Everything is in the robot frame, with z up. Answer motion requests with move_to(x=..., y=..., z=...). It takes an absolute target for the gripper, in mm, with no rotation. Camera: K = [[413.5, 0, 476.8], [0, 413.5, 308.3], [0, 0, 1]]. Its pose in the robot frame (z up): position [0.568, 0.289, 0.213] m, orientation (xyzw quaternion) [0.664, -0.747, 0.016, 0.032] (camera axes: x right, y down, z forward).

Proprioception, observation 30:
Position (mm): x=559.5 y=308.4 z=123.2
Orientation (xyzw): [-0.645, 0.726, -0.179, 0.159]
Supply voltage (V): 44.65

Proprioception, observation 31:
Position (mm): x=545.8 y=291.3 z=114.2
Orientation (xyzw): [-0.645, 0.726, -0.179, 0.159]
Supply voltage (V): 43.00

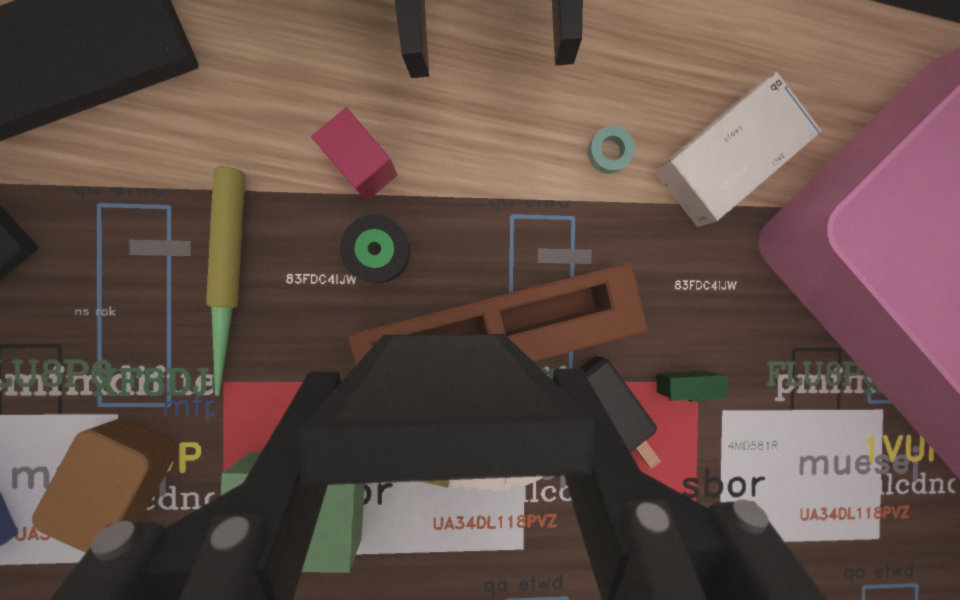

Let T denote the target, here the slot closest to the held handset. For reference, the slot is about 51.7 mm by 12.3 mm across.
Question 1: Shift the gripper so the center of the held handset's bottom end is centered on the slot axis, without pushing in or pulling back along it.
move_to(x=545.8, y=297.4, z=114.2)

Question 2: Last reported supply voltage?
43.00 V
